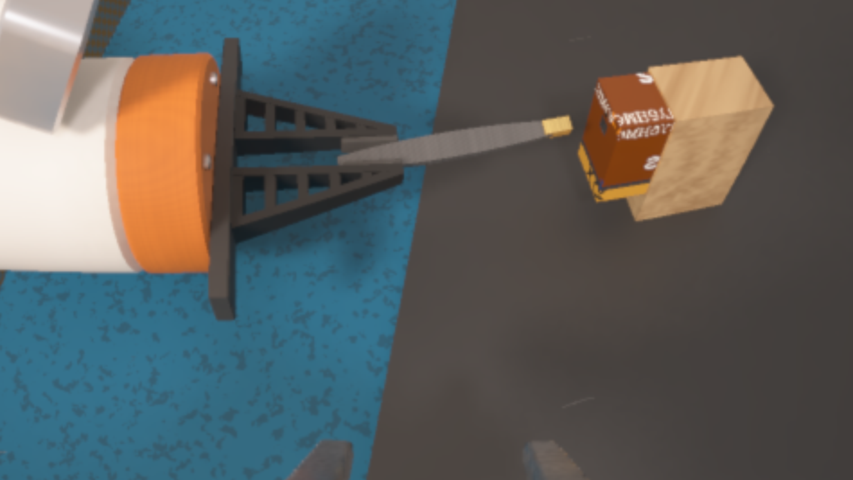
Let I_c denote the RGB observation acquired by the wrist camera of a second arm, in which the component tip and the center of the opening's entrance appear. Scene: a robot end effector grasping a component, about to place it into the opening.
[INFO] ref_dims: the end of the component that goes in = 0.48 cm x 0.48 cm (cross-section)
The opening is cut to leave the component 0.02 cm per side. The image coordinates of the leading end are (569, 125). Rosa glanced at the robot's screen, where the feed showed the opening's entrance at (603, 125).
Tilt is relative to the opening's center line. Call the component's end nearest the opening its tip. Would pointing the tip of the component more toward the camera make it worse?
Yes
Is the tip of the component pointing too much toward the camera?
Yes
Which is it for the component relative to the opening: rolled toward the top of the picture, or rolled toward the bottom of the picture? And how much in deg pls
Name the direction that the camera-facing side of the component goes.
Hard to tell from this view: somewhere between 2° up and 58° down. A closer look or another angle would help.
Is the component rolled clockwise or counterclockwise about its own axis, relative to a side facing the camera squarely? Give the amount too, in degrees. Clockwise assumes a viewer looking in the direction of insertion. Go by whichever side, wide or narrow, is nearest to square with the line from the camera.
Hard to tell from this view: somewhere between 3° clockwise and 57° counterclockwise. I'd look again from closer, or from another side.
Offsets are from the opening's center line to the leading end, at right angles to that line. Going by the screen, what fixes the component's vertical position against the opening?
Bring it lower
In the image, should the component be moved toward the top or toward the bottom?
Bottom
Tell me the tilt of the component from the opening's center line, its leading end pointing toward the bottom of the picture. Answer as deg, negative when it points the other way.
-3
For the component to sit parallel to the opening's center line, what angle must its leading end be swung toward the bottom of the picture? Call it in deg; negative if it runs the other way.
3
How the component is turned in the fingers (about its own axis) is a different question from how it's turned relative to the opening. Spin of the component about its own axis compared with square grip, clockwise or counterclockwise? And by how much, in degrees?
Can't tell exactly from this view: probably between 62° clockwise and 2° clockwise. A closer look or another angle would help.
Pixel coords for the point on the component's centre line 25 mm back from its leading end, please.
(498, 137)
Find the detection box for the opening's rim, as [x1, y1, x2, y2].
[599, 114, 607, 136]
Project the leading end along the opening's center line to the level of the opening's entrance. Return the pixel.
(601, 120)
